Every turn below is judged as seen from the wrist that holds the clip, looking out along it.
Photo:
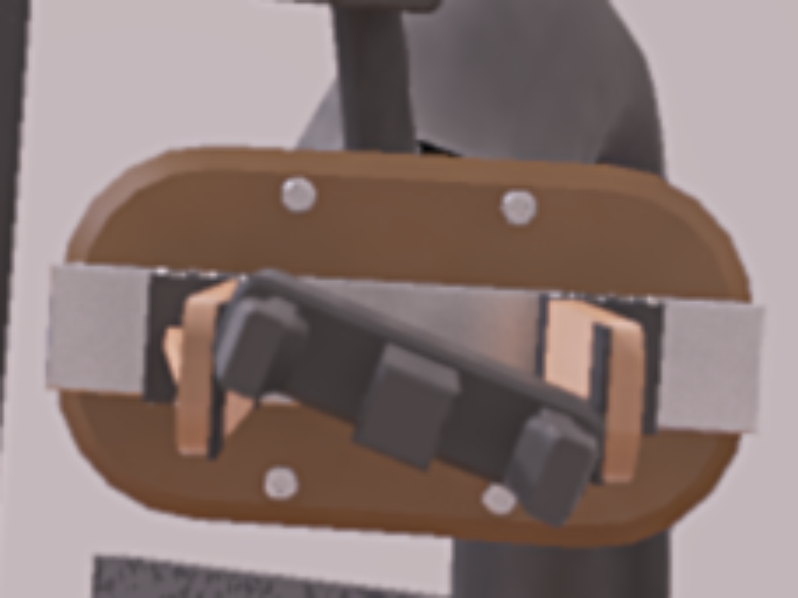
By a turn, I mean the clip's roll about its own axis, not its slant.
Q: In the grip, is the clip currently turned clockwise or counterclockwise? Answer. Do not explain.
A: Counterclockwise

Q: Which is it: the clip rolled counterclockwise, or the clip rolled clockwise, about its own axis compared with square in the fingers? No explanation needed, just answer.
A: Counterclockwise
